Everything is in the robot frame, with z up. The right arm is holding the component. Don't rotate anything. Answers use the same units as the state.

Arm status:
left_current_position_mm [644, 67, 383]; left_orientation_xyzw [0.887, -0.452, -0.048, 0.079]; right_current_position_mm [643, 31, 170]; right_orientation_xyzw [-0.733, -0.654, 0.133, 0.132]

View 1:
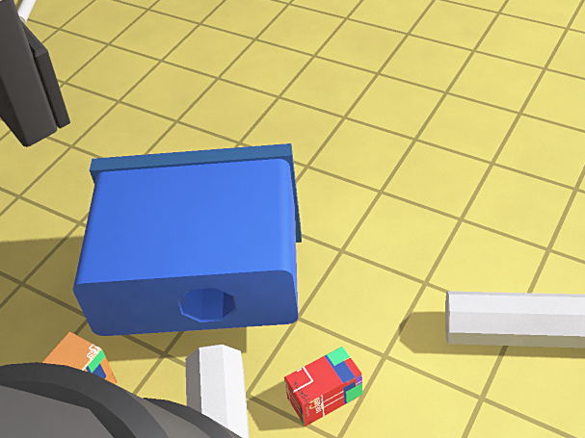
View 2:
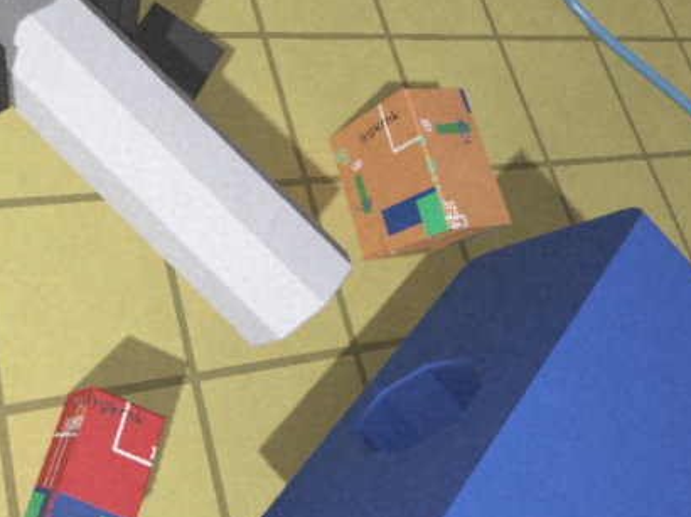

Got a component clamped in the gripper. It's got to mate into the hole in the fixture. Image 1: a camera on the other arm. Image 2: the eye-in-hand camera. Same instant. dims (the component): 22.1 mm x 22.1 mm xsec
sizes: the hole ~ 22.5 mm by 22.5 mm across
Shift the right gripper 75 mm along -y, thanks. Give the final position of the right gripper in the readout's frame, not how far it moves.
[643, -44, 170]
